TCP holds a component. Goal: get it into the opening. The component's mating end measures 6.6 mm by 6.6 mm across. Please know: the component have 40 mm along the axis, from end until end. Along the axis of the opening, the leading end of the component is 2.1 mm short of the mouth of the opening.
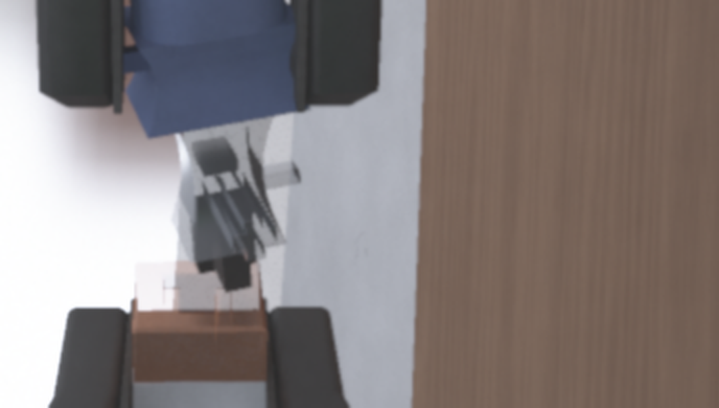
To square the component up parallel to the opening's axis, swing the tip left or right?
Left
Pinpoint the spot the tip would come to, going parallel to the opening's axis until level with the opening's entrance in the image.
(231, 292)
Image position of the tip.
(231, 275)
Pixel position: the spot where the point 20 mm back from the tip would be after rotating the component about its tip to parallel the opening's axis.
(232, 103)
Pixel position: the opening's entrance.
(198, 292)
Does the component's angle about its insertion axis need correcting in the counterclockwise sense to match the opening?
No.
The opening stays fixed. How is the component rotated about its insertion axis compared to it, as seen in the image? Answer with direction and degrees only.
counterclockwise 12 degrees
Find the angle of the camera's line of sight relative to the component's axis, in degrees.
59
